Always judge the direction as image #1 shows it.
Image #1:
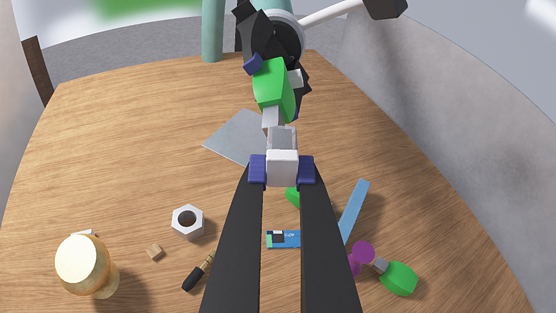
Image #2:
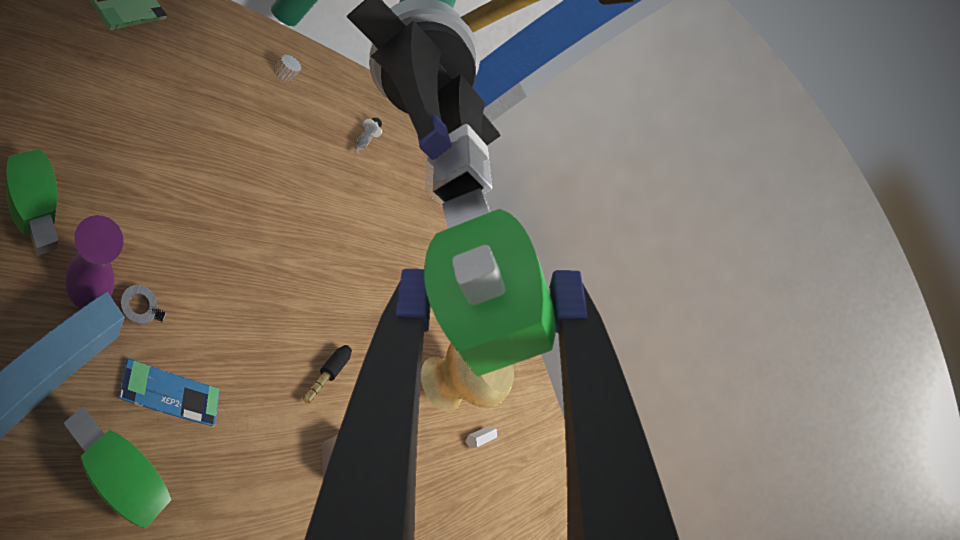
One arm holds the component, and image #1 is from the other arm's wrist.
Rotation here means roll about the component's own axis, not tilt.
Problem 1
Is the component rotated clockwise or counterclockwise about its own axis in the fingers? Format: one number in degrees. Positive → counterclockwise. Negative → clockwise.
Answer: -18.9
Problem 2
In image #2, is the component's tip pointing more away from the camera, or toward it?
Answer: away
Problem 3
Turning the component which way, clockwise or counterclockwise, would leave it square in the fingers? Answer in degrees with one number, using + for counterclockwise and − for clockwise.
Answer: +18.9
